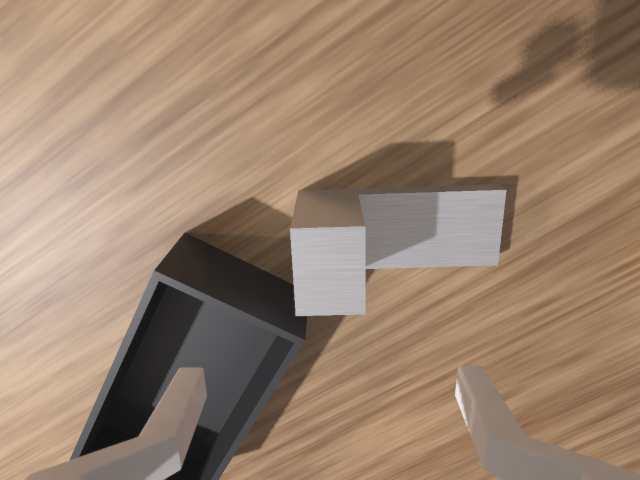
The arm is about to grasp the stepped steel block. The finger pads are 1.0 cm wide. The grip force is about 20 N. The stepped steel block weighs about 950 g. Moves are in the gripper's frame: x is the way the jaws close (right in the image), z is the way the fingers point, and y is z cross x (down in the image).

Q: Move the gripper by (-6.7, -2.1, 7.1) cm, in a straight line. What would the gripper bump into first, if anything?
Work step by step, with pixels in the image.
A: Path of the gripper's tip: (330, 382) to (161, 222)
Height above the table: 14.3 cm to 7.2 cm
Nothing is in the way.
Answer: Nothing
